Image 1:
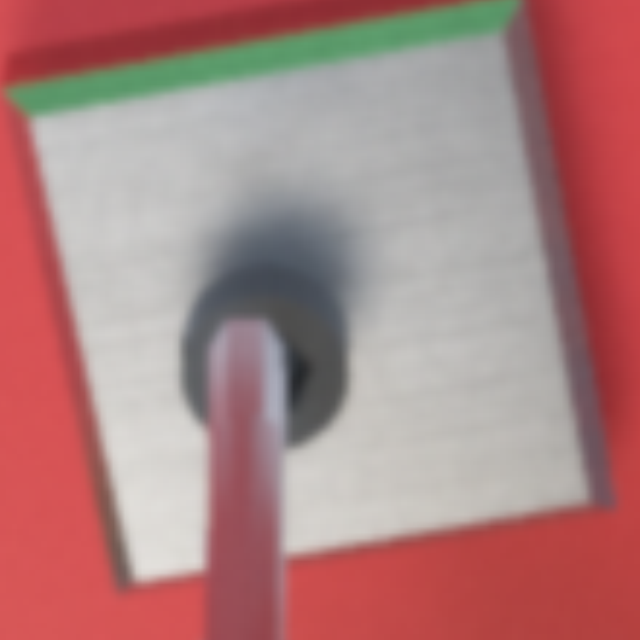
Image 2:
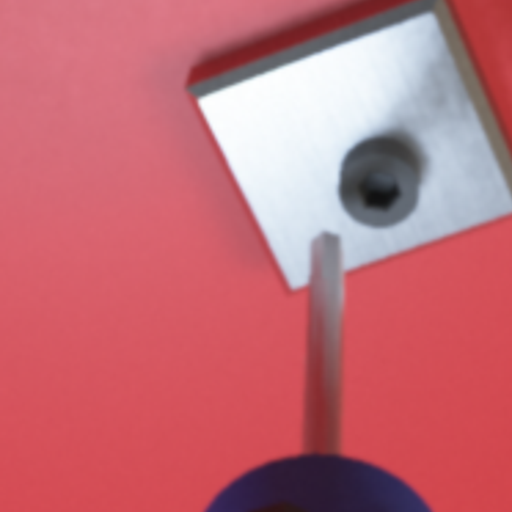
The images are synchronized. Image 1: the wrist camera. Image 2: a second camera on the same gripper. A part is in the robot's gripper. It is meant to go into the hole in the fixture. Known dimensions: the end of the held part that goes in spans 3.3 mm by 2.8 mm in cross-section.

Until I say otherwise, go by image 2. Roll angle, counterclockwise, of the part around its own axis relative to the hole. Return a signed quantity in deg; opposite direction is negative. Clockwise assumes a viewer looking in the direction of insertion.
-11

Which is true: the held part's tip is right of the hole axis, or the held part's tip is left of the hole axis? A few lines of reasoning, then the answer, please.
Tip at [327, 244], hole at [378, 191]
Gap along the axis ≈ 7.9 mm
Pushed straight in, it lands at [332, 206]
Its miss has a component of 44.6 px left
Scale that way ≈ 10.39 px/mm
Offset = 44.6 / 10.39 = 4.3 mm
Final answer: left

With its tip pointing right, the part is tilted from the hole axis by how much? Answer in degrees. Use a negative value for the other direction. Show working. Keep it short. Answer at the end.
Tip at [327, 244]
30 mm back along its center line: [322, 412]
If it were straight, that would be at [304, 418]
The difference has a component of 17.9 px right
At about 12.59 px/mm, that's 17.9 / 12.59 = 1.4 mm
Its rear end leans asin(1.4 / 30) = 3° that way, so its tip points left
Final answer: -3

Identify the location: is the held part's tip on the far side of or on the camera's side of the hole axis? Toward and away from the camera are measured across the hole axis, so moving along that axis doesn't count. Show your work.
Image 2: tip at [327, 244], hole at [378, 191]
Image 1: tip at [246, 346], hole at [265, 375]
Let g be the gap along the axis, d the offset away from image 2's camera, and s the offset to the right in image 2
s ≈ -4.3 mm
In image 2 it looks 5.3 mm out along the axis: 0.44 g + 0.9 d + 0.02 s = 5.3
In image 1 it looks -1.3 mm out along the axis: 0.39 g - 0.26 d + 0.89 s = -1.3
Solving: g = 7.9 mm, d = 2.1 mm
Final answer: far side

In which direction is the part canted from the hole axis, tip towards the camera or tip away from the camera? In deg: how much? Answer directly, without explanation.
1° away

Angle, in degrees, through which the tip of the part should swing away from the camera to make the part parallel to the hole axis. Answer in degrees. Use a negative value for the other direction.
-1

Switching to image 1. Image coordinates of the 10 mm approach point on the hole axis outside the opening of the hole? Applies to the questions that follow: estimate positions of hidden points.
[263, 462]

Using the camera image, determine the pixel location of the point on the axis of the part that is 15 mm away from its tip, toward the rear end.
[245, 502]

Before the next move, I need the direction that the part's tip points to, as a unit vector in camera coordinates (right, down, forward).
[0.01, -0.40, 0.92]

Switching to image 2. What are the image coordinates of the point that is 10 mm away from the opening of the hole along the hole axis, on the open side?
[374, 239]

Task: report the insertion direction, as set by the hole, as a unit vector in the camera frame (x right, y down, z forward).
[0.07, -0.46, 0.89]

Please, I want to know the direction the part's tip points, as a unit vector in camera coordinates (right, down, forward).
[0.02, -0.44, 0.90]

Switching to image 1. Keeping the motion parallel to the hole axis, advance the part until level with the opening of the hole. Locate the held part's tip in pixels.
[248, 281]

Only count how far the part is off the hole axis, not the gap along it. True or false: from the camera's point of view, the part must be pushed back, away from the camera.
True

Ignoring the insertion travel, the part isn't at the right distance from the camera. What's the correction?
Move it farther from the camera.
